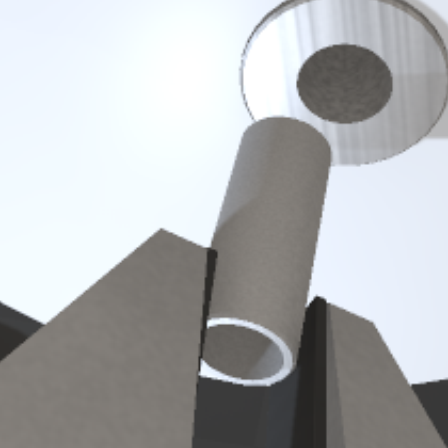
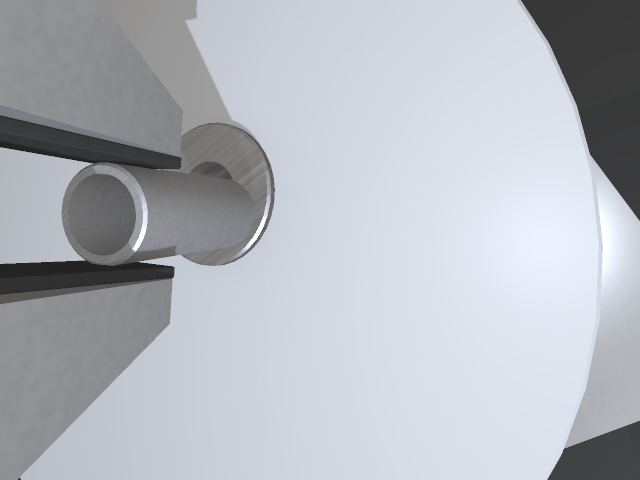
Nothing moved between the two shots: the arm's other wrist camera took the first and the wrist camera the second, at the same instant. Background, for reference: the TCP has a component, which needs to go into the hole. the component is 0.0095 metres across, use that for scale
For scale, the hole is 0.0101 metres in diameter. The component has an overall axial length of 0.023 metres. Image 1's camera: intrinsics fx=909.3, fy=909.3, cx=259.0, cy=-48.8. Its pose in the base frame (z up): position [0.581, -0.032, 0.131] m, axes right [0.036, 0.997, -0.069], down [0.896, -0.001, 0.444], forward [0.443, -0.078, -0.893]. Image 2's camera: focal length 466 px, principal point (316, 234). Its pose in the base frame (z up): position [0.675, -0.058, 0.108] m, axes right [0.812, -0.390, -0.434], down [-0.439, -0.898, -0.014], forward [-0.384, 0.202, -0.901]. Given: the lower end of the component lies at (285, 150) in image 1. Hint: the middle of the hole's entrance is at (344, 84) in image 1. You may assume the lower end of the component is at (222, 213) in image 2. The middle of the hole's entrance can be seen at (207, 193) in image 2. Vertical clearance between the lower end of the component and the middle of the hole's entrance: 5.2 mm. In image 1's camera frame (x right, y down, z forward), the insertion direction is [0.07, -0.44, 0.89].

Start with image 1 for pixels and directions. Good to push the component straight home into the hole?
Not yet. Swing the component's back end 7 deg right and 7 deg towards the camera, pivoting on its tip. Move the component 6 mm right and 5 mm towards the camera. Then push it straight in.

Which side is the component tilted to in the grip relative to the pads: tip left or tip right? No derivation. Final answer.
right
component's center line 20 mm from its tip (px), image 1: (246, 321)
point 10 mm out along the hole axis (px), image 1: (346, 145)
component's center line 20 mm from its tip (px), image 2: (123, 214)
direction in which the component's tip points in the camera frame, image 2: [0.29, -0.05, 0.96]
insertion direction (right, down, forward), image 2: [0.43, 0.01, 0.90]
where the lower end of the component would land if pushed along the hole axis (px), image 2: (244, 215)
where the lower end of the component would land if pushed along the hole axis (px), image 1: (288, 119)
